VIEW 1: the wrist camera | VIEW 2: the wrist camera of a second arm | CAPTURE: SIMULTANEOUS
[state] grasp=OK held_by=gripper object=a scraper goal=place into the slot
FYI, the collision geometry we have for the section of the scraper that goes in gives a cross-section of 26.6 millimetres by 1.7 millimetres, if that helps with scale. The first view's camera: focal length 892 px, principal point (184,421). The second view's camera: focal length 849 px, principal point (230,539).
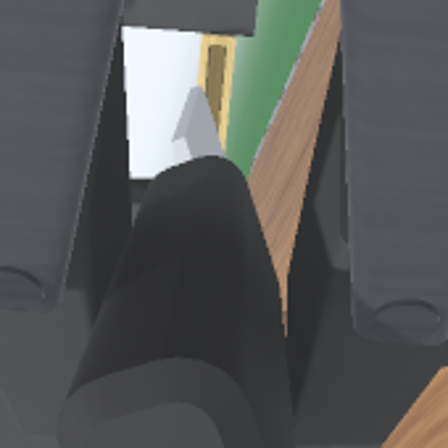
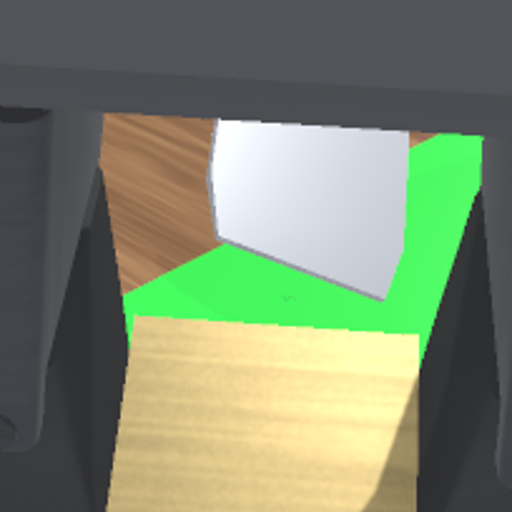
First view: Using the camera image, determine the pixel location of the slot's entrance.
(210,128)

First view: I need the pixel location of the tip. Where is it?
(223,157)

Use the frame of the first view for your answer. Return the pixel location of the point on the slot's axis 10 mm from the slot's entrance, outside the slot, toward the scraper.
(209,137)

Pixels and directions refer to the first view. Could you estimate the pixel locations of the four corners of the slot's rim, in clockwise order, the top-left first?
(209,44), (226,46), (211,205), (195,203)

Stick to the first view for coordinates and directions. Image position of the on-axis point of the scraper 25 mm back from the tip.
(219,193)

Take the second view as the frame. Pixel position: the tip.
(303,270)

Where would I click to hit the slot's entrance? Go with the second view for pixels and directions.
(274,340)

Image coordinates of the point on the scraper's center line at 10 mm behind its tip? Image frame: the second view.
(309,202)

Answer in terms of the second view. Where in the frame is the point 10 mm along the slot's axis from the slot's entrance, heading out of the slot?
(280,266)

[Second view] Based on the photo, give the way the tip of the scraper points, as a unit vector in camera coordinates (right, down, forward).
[-0.11, 0.94, -0.32]

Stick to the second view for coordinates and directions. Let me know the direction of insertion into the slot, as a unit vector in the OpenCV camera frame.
[-0.09, 0.94, -0.33]

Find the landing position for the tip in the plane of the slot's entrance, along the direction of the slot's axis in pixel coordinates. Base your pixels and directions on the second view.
(297,355)

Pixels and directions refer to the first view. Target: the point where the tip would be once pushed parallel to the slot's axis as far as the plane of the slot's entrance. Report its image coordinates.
(223,144)

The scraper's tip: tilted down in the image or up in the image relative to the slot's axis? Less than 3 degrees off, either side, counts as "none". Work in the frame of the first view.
none

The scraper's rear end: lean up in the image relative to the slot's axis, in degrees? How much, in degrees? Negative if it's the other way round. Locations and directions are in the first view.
-1

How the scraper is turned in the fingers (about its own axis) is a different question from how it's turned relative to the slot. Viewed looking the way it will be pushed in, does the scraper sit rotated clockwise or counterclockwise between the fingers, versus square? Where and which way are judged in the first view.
counterclockwise

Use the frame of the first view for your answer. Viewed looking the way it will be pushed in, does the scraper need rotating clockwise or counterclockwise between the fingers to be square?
clockwise

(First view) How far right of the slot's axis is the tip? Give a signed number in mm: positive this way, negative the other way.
2

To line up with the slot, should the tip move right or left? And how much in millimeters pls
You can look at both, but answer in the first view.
2 mm left

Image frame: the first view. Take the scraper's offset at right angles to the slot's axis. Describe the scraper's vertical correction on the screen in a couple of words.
Move it up

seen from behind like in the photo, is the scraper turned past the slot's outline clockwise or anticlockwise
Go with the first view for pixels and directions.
anticlockwise

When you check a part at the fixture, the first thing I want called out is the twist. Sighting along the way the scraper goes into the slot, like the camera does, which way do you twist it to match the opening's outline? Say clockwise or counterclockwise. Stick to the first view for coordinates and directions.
clockwise

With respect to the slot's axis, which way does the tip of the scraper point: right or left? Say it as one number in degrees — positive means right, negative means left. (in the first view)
1
